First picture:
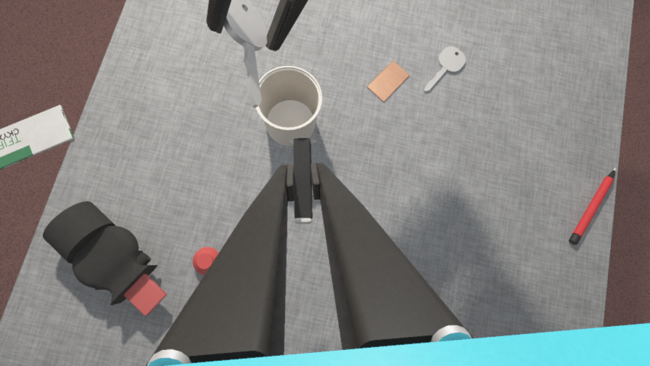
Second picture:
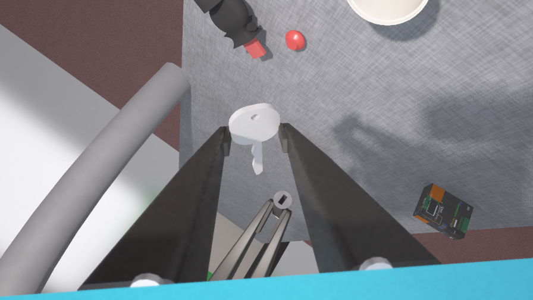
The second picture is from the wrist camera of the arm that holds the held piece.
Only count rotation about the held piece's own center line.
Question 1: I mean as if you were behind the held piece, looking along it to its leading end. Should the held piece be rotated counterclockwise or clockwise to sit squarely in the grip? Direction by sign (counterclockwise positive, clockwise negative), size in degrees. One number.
-12.7
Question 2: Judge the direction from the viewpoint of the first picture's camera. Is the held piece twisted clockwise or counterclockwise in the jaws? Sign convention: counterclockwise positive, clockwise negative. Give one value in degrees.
-12.7
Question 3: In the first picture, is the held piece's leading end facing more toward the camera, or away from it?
toward
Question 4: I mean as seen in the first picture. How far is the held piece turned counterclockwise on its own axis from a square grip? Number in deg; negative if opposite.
-12.7
